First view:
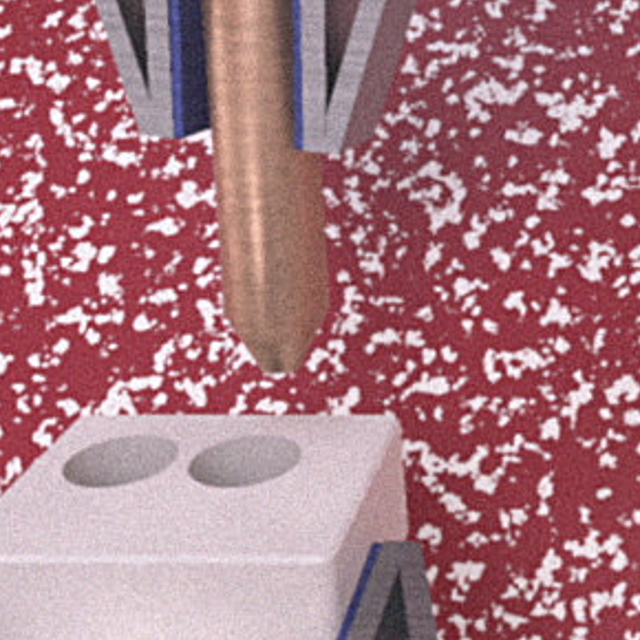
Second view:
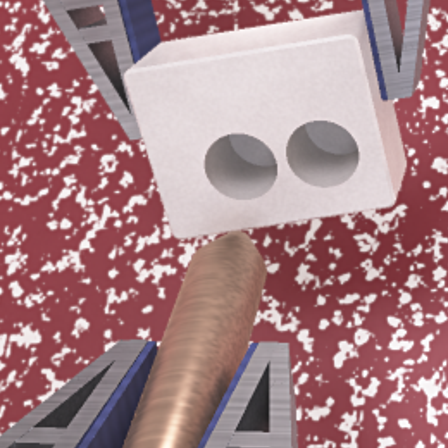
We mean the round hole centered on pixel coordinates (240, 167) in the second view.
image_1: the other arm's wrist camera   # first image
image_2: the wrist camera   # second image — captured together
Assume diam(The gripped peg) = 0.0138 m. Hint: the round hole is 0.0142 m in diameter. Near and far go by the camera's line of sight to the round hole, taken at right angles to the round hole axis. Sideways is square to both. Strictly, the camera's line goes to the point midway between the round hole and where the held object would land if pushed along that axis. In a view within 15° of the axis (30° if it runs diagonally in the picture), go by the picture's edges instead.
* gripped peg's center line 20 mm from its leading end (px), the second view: (214, 314)
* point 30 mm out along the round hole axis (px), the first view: (220, 241)
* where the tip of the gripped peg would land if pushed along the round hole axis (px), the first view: (286, 418)
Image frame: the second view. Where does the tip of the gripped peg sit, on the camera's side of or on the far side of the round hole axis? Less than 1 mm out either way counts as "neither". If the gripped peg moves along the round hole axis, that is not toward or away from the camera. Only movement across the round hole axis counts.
far side
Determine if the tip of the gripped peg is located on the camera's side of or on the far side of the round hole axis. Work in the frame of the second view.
far side
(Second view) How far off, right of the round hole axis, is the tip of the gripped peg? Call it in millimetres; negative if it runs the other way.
7.0
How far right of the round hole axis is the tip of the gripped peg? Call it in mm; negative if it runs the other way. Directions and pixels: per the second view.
7.0
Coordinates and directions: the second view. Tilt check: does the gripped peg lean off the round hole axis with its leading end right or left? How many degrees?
9.2° left
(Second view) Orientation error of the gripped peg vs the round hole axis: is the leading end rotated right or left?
left
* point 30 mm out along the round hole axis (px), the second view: (189, 241)
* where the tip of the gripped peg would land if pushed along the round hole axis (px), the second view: (248, 223)
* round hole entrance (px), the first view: (245, 460)
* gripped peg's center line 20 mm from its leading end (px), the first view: (271, 224)
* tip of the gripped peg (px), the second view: (237, 240)
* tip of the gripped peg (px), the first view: (280, 369)
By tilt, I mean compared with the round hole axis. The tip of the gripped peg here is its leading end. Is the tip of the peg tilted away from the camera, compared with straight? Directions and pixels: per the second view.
No
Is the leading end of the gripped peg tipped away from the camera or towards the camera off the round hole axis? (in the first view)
towards
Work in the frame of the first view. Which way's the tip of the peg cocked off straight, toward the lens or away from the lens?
Toward
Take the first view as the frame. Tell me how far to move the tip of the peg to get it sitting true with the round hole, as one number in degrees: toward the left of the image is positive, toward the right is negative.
-2.3°
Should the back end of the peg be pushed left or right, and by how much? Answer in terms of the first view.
Left, 2.3°
